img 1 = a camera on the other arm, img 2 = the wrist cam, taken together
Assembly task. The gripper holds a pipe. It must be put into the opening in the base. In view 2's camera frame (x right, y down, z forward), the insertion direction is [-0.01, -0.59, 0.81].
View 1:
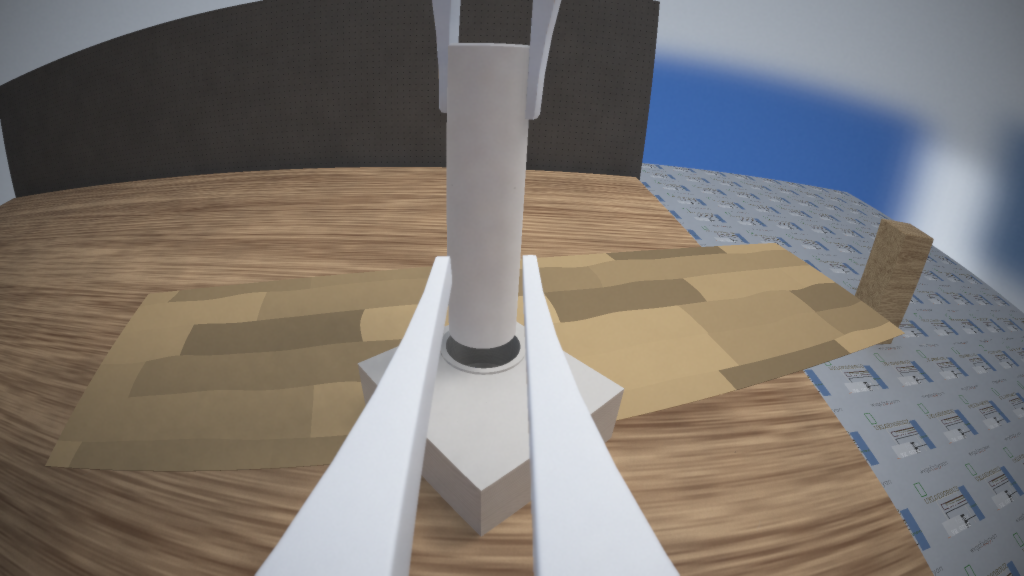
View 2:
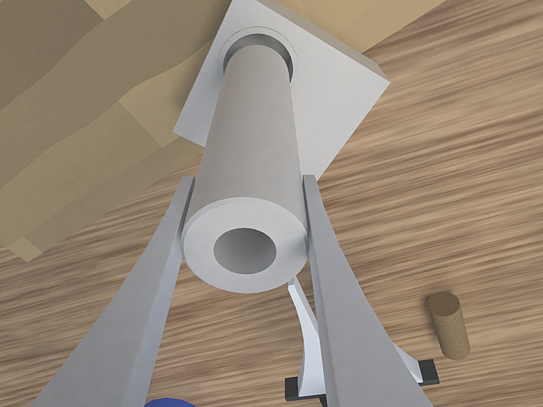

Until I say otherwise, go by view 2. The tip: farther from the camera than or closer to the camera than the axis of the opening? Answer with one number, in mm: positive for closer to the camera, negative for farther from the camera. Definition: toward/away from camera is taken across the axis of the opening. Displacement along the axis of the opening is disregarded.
-0.6

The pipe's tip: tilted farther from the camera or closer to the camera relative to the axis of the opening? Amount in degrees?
0 degrees
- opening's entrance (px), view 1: (483, 344)
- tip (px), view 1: (482, 328)
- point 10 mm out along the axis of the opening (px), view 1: (483, 328)
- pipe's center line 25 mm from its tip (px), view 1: (483, 284)
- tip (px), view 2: (257, 77)
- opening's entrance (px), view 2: (258, 70)
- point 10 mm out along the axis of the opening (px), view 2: (257, 76)
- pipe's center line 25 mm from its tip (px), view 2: (255, 95)
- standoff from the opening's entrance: 10.3 mm
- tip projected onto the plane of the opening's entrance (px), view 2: (257, 71)
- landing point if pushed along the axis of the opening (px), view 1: (482, 345)
